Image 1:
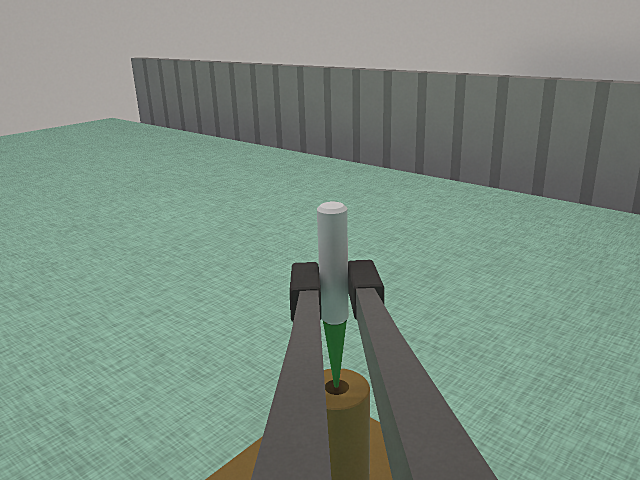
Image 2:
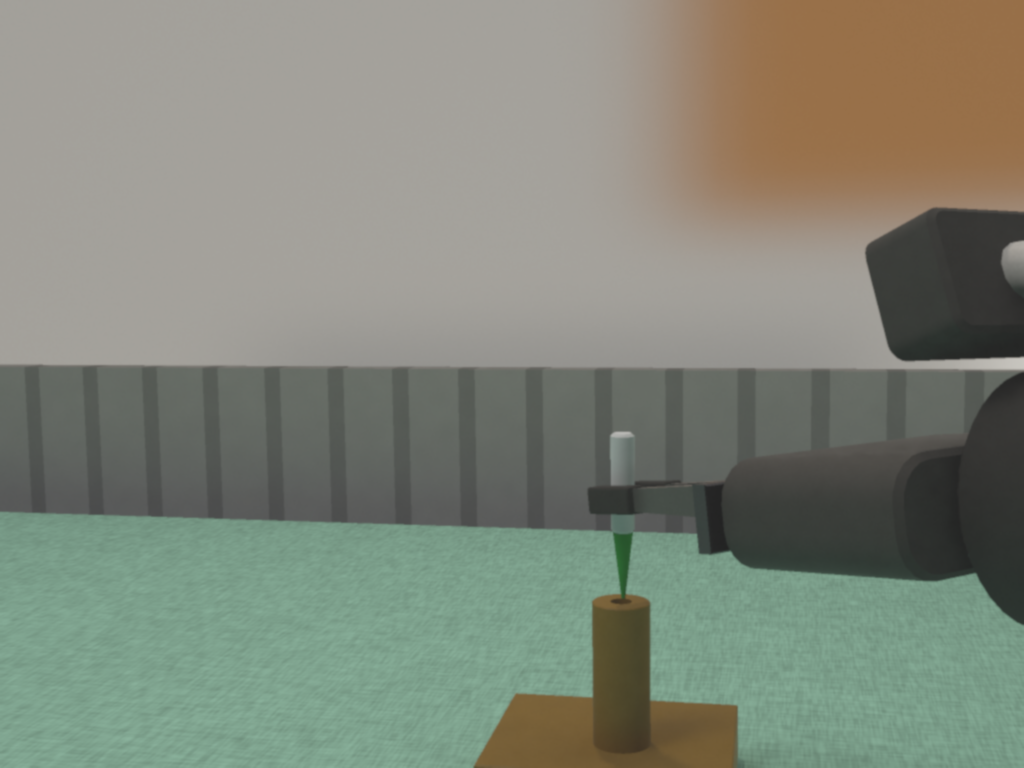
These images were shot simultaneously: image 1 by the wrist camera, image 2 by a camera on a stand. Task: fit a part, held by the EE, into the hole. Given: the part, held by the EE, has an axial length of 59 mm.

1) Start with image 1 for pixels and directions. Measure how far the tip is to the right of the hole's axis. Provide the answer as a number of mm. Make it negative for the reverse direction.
0
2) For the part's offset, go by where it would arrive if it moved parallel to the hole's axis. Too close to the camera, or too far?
Too close.
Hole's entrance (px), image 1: x=336, y=387
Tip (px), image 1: x=336, y=386
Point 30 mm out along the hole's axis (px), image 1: x=334, y=302
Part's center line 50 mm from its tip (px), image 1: x=332, y=236
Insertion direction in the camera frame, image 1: [0.03, 0.93, 0.37]
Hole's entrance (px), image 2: x=621, y=601
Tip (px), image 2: x=623, y=598
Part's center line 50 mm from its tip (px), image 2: x=622, y=458
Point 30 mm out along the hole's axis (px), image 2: x=620, y=518
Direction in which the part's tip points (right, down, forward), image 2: [0.01, 0.99, 0.10]
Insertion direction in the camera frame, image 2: [0.01, 0.99, 0.10]
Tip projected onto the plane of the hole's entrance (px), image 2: x=623, y=602
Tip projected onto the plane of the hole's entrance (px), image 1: x=336, y=390
